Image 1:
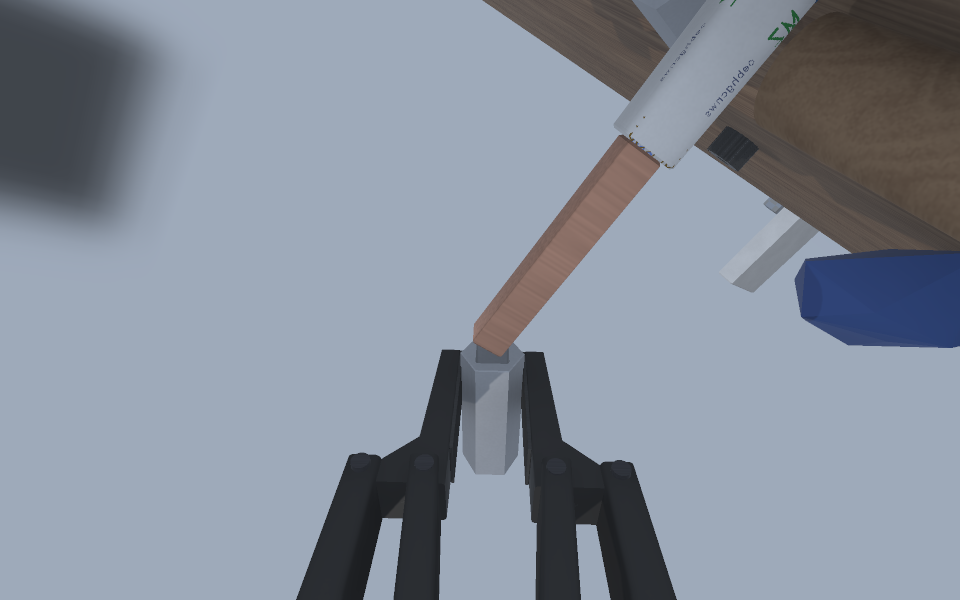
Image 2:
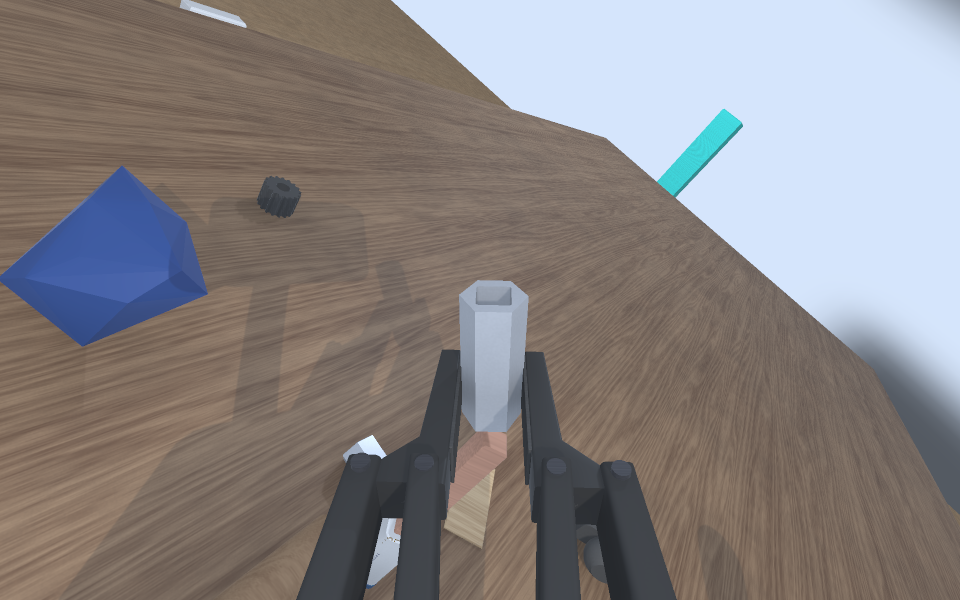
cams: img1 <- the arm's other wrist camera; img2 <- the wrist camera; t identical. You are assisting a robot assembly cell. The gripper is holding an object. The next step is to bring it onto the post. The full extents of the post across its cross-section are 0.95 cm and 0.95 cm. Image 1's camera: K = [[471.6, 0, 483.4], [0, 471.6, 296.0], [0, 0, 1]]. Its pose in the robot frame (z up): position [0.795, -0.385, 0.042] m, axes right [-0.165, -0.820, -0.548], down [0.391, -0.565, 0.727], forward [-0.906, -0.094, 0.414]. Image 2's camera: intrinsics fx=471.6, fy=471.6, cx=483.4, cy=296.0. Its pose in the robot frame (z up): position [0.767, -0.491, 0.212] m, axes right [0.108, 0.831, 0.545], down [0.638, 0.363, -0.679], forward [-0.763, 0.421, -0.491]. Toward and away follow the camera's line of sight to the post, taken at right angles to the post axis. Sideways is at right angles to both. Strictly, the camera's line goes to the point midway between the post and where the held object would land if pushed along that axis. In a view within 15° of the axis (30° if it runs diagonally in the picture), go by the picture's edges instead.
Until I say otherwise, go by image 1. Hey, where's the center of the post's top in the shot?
(486, 341)
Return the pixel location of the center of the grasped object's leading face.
(492, 352)
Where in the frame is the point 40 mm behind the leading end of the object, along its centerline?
(490, 444)
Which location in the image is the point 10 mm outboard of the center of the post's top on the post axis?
(467, 365)
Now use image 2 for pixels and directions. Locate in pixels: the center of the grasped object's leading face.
(491, 412)
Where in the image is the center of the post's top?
(496, 439)
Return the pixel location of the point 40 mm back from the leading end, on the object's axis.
(493, 310)
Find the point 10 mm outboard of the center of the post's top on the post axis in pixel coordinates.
(513, 423)
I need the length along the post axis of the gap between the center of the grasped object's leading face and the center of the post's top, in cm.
0.52 cm
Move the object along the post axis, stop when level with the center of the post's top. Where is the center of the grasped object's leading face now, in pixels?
(482, 421)
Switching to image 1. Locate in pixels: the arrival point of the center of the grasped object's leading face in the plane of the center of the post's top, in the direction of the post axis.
(502, 341)
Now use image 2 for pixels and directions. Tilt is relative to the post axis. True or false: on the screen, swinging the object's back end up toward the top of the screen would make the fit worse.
True
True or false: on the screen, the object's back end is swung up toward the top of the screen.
True
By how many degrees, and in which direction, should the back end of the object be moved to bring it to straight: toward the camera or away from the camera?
16.6°, away from the camera
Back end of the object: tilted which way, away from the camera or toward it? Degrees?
Toward the camera, 16.6°
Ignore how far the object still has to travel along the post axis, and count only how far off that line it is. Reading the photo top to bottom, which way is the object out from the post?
Toward the top
